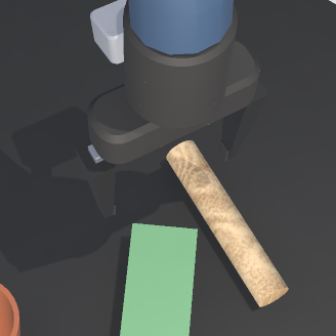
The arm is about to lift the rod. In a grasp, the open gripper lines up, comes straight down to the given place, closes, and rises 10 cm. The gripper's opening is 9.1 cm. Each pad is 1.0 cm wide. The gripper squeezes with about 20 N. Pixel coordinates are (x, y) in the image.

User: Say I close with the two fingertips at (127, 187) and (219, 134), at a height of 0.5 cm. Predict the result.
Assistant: It's held firmly, and lifts cleanly.
